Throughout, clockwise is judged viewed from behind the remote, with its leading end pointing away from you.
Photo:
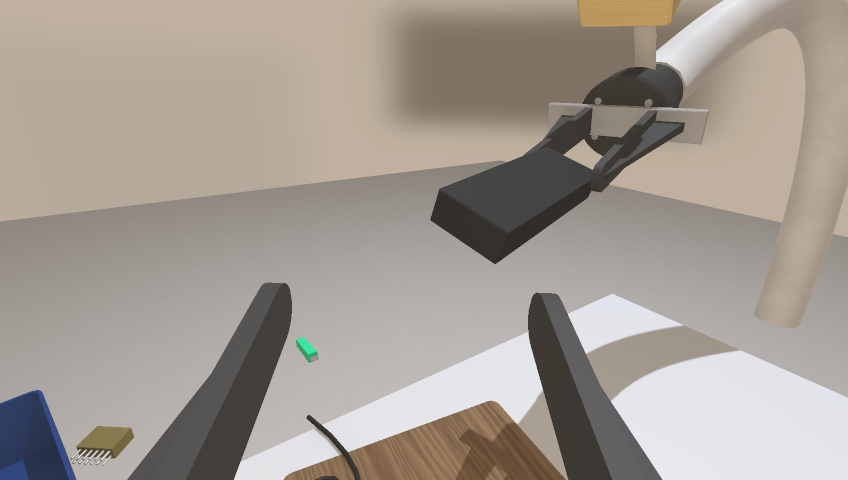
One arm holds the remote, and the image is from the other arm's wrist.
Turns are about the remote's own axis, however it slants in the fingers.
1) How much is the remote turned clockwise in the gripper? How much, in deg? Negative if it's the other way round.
-19
